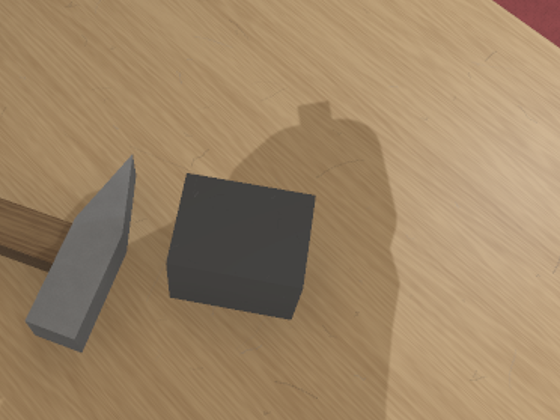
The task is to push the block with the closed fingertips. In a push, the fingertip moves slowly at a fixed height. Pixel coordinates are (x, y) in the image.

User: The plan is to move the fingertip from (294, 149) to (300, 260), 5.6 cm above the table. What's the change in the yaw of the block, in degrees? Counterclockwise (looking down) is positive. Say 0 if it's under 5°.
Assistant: -44
